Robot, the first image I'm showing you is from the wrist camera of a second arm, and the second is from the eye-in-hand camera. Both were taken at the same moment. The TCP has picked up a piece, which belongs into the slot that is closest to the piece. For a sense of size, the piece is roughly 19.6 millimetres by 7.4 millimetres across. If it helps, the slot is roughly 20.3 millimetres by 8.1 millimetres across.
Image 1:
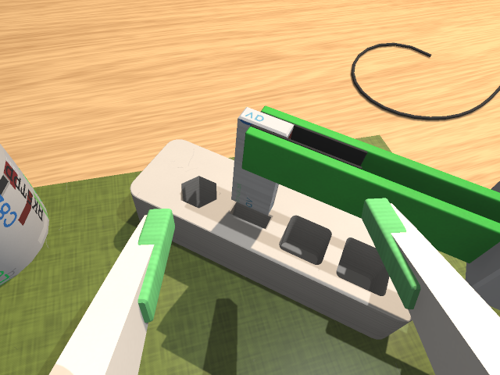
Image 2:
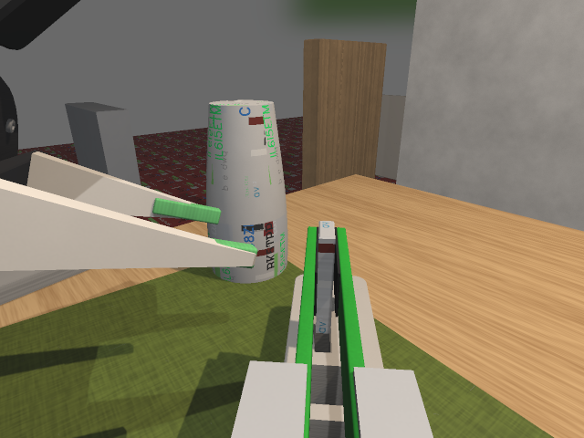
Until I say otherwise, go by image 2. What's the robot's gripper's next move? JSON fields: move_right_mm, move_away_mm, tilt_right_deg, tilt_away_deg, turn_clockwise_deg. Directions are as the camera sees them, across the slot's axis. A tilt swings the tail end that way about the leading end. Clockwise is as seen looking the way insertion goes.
{"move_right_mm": 0.0, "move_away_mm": -0.1, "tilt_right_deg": 0, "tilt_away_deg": 0, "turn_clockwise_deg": 0}
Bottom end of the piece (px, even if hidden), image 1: [252, 202]
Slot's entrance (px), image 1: [250, 214]
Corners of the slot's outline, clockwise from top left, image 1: [236, 201], [271, 216], [265, 228], [229, 212]
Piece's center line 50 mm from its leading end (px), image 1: [265, 126]
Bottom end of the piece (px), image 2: [323, 321]
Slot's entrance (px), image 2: [322, 337]
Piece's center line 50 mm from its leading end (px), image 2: [326, 234]
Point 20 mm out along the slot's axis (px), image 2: [323, 306]
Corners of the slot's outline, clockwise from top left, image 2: [315, 324], [329, 325], [330, 351], [314, 351]
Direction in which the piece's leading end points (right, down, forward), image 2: [0.00, 0.92, 0.38]
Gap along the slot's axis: 10.4 mm
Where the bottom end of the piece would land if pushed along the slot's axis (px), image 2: [322, 337]
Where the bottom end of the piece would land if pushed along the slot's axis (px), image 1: [250, 214]
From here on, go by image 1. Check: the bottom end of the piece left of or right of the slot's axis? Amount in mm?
Left, 0.1 mm
